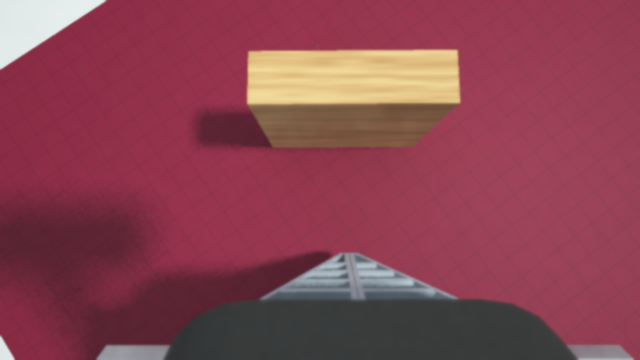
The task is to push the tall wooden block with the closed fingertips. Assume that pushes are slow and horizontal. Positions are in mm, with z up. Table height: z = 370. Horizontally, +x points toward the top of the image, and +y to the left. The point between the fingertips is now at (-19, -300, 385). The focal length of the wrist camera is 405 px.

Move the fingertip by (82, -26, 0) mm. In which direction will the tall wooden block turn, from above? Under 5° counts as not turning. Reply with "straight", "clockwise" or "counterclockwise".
counterclockwise

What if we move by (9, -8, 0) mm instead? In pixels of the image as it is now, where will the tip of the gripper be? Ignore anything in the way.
(367, 249)

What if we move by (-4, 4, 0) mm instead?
(337, 281)
